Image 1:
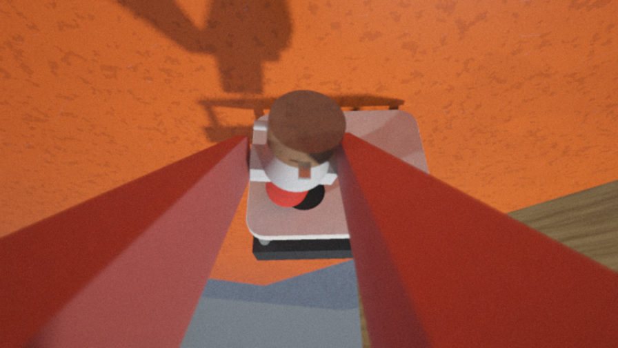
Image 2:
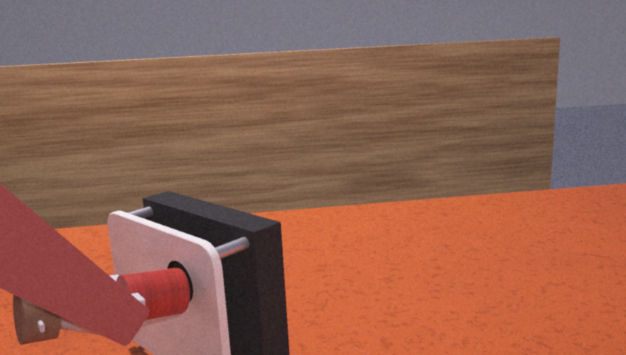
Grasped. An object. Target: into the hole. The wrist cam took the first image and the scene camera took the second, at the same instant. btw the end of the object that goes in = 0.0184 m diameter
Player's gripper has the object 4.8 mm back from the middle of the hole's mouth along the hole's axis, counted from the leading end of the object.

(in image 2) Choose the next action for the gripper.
Swing the object's tail end 13° toward the bottom of the picture and 5° nearer to the camera, pivoting on its leading end. Shift the object 0.003 m toward the top of the picture and 0.007 m further from the camera. Then guide it straight in.
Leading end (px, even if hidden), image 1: (286, 187)
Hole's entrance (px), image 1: (304, 191)
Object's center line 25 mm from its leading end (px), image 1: (293, 166)
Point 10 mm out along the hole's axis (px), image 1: (303, 180)
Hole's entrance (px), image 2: (179, 282)
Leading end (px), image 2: (180, 290)
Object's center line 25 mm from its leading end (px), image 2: (118, 300)
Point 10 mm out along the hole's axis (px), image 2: (158, 290)
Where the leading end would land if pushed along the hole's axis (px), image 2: (190, 286)
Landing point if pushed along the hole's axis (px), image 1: (287, 192)
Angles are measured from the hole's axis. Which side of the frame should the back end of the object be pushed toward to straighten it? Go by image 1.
Left
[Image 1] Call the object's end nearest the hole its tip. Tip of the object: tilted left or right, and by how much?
Left by 9°
